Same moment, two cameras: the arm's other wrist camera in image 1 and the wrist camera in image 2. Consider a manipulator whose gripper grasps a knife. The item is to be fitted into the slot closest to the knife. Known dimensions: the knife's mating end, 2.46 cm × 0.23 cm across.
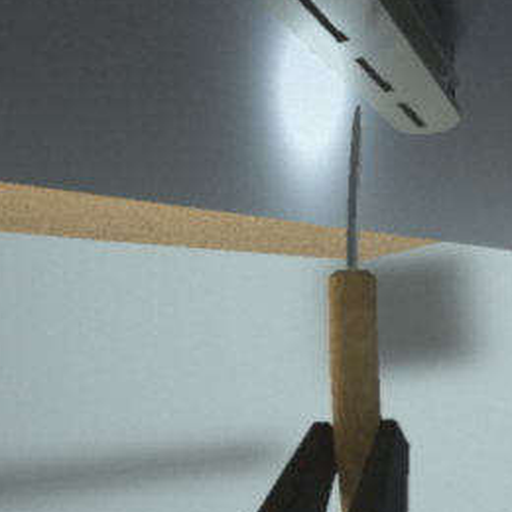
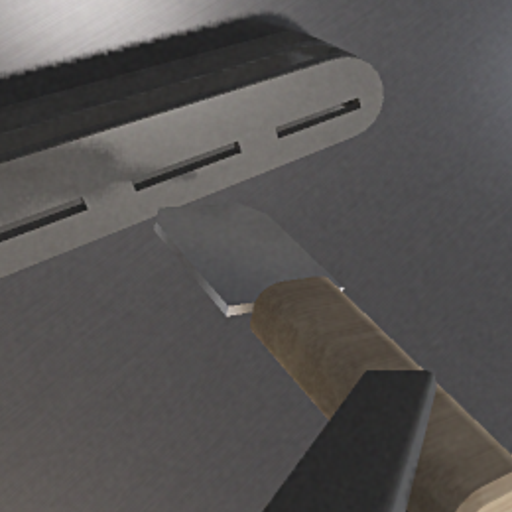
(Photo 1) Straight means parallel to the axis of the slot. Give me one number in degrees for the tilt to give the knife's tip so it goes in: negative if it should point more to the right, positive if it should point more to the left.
+5°
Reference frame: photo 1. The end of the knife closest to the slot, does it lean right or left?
It leans right.
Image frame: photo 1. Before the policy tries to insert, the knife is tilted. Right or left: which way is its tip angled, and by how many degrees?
Right, 5 degrees
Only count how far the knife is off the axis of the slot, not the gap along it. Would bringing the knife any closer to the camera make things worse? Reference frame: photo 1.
Yes
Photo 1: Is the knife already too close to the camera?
Yes
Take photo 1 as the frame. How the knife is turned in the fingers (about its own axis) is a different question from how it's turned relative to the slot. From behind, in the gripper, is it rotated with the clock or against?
with
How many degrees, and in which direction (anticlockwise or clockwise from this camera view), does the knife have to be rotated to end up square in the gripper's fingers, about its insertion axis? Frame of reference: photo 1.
24°, anticlockwise
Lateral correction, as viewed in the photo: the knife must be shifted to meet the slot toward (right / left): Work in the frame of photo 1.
Right
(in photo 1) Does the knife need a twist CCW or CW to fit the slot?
It needs a 24° twist CCW.
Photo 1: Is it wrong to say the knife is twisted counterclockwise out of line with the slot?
Yes
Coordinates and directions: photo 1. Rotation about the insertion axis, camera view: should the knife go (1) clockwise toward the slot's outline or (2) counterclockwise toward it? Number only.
2
